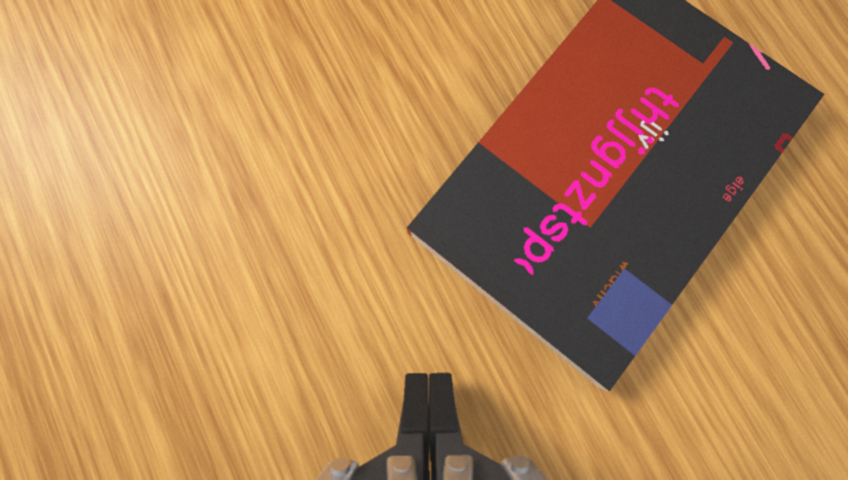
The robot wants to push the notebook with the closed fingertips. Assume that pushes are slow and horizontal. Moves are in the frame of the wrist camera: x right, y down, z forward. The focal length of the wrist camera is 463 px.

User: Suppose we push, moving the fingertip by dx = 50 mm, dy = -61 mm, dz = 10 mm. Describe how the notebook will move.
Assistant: It slides along with almost no turn.

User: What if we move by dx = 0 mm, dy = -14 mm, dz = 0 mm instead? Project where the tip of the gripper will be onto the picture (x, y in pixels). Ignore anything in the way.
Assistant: [428, 360]
